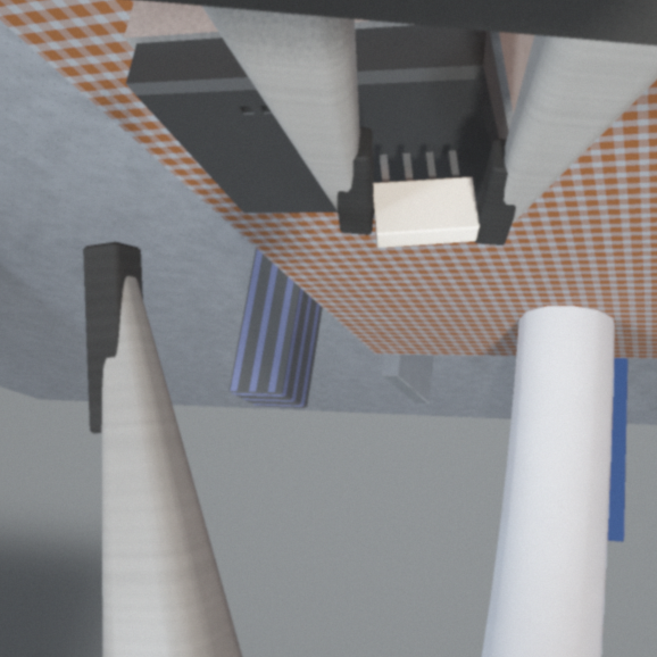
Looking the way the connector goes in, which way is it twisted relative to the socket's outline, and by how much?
Clockwise, 15°
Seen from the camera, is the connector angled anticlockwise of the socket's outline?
No
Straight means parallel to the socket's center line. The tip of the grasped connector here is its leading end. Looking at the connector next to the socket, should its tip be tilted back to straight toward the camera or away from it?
Its tip should be tilted back toward the camera.
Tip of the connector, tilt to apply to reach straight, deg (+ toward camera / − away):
5°
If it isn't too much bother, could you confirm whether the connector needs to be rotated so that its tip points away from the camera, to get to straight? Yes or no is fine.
No
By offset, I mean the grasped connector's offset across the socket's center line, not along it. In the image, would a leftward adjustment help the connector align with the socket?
Yes
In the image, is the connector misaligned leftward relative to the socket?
No
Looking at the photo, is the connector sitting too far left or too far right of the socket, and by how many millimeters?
Too far right, 31.7 mm
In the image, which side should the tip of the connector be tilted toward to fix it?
Right
